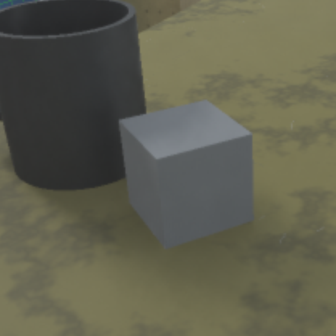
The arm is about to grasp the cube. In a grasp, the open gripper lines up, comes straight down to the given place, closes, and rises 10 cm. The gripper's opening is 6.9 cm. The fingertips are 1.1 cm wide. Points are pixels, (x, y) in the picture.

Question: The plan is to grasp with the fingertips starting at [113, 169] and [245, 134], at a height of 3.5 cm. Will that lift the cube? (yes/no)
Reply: yes
